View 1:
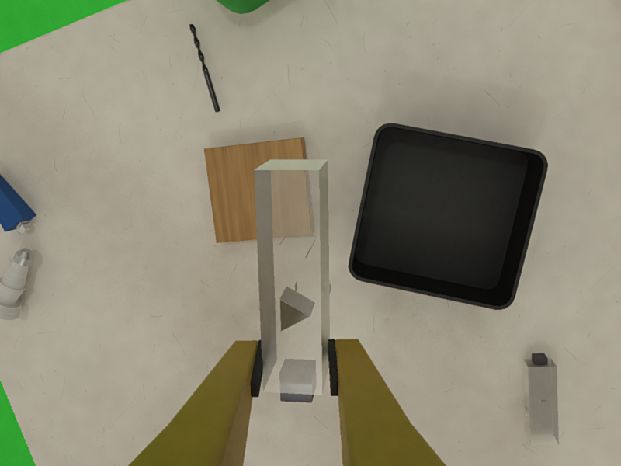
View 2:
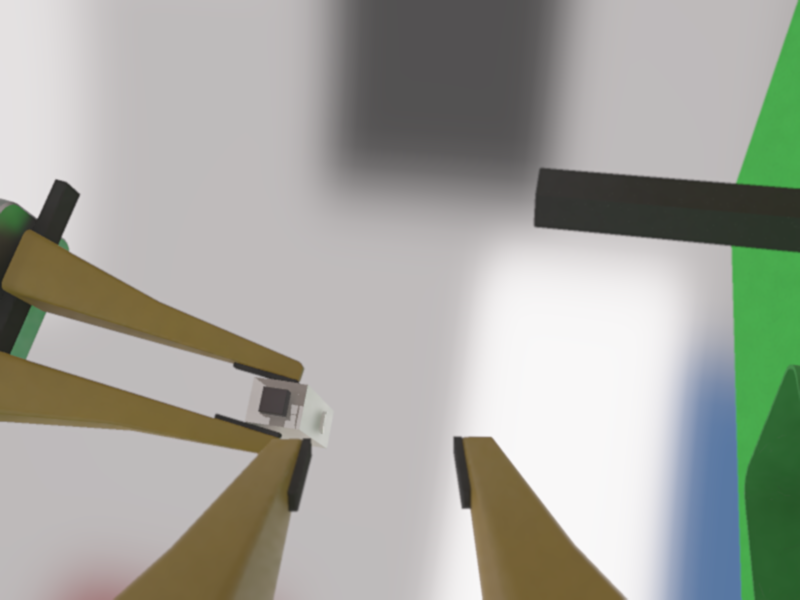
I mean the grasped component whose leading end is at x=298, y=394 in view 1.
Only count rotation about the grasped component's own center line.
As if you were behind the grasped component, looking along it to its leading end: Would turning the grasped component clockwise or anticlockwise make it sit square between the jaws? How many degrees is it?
anticlockwise, 8°
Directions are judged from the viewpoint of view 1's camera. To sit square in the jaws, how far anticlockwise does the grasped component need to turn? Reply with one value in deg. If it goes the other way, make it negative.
8
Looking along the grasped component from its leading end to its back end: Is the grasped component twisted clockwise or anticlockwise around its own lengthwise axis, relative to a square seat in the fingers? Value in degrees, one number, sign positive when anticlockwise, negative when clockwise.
8
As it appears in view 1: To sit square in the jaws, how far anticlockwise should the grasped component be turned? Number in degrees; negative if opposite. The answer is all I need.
8
